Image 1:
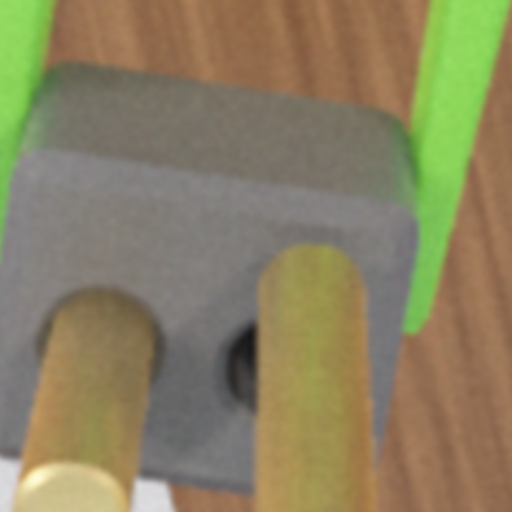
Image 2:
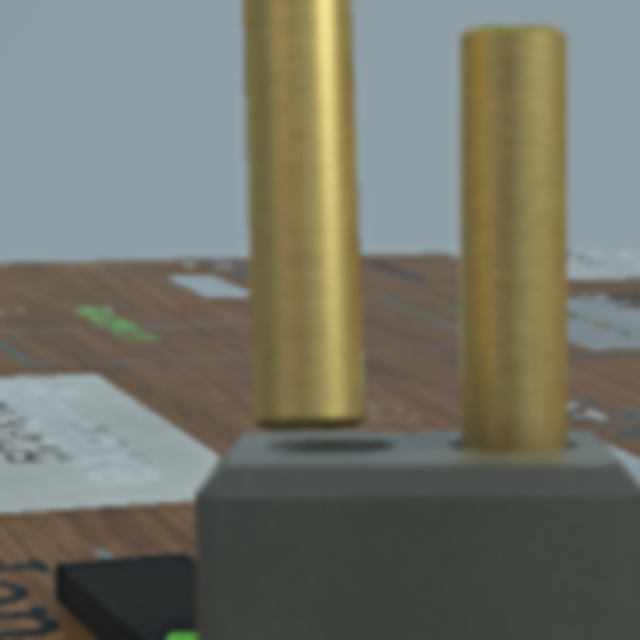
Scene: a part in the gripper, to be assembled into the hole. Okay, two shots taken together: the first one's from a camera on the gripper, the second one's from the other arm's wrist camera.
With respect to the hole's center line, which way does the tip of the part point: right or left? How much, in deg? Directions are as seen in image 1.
0°
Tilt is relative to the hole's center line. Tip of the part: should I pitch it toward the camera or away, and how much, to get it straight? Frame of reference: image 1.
Away, 9°
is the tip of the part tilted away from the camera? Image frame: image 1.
no
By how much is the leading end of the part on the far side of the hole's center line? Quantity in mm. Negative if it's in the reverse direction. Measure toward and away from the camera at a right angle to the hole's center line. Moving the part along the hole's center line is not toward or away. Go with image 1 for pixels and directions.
-8
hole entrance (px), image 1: (278, 373)
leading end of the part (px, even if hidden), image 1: (311, 286)
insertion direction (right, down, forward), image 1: [-0.02, -0.32, 0.95]
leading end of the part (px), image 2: (309, 427)
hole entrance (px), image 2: (330, 445)
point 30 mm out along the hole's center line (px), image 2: (328, 57)
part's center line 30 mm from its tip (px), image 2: (298, 29)
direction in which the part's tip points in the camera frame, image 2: [0.03, 0.99, -0.10]
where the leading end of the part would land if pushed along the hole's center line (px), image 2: (309, 458)
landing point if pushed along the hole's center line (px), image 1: (311, 276)
